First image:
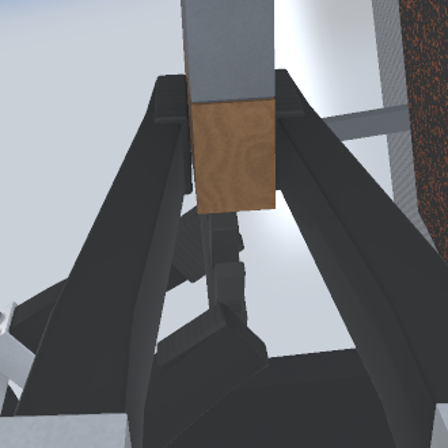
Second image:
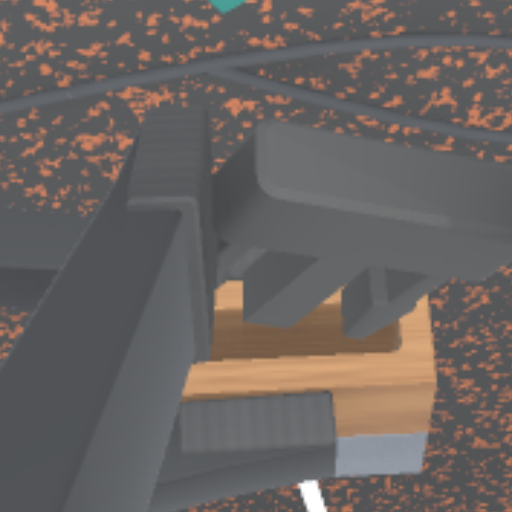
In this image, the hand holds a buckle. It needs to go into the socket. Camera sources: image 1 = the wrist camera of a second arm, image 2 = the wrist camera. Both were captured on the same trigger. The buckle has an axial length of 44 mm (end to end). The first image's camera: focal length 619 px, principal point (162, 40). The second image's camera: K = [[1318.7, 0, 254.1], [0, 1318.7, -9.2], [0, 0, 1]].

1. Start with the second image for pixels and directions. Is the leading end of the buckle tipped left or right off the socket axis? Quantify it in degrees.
Left, 27°

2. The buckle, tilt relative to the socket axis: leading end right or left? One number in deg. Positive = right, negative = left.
-27

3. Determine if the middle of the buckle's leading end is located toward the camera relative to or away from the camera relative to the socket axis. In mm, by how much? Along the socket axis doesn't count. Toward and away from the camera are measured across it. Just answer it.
Toward, 1.2 mm

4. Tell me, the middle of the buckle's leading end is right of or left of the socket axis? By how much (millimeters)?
Left, 2.1 mm

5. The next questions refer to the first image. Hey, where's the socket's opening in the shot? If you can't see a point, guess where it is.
(225, 159)

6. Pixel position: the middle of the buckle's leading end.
(223, 216)

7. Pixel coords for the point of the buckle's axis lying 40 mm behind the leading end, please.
(222, 272)

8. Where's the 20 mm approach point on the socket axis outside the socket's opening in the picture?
(228, 219)

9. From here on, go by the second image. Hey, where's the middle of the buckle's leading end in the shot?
(264, 301)

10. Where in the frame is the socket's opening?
(281, 331)

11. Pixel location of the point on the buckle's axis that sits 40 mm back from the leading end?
(393, 192)

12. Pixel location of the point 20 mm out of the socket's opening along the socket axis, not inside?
(276, 285)

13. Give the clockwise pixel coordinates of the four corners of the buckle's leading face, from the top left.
(159, 261), (361, 291), (365, 339), (158, 312)

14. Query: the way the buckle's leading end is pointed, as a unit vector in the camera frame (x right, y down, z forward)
[-0.41, 0.52, 0.75]

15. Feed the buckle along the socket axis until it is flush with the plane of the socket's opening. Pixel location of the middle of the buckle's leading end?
(270, 340)

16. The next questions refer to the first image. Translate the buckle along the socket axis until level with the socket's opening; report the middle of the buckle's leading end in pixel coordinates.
(221, 163)

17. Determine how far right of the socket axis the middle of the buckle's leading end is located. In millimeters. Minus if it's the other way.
-1.2

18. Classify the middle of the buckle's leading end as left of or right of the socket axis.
Left
